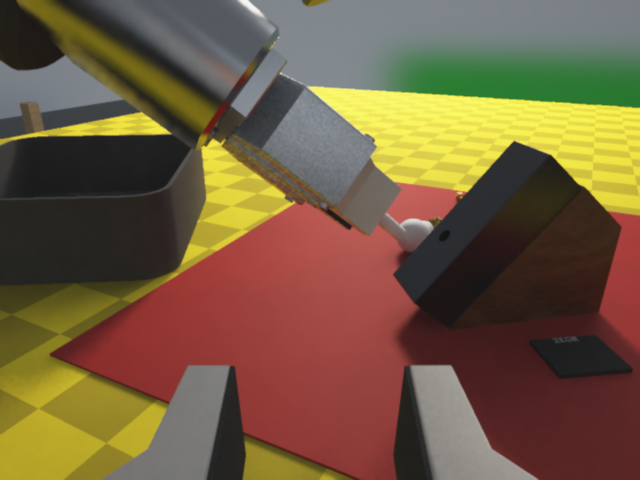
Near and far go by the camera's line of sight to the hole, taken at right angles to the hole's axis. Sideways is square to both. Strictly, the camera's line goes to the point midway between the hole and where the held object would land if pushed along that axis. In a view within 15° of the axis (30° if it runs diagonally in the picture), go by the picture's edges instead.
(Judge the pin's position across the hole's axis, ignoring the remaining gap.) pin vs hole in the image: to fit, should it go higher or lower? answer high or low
high
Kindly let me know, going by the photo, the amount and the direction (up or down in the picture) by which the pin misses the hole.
Down, 12.3 mm
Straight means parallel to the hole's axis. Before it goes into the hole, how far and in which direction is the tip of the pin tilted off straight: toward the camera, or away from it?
14° away from the camera
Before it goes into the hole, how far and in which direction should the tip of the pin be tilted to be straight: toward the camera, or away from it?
14° toward the camera
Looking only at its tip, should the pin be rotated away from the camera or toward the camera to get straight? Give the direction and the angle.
Toward the camera, 14°
